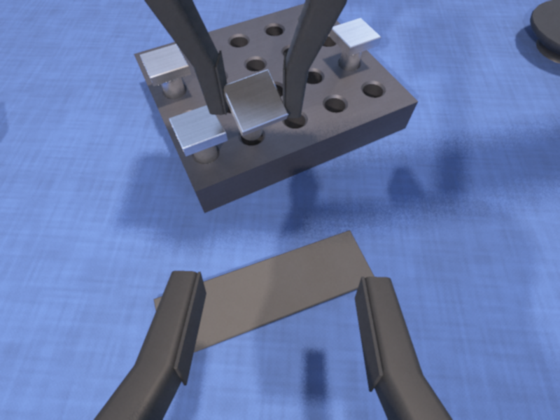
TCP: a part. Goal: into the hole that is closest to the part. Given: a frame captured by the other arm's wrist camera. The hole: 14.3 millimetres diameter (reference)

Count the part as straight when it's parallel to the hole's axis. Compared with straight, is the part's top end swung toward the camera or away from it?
The top end is swung toward the camera.

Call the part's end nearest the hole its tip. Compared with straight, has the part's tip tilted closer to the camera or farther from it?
Farther from the camera.

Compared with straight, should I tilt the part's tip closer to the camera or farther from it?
Closer to the camera.

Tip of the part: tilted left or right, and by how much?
Left by 5°
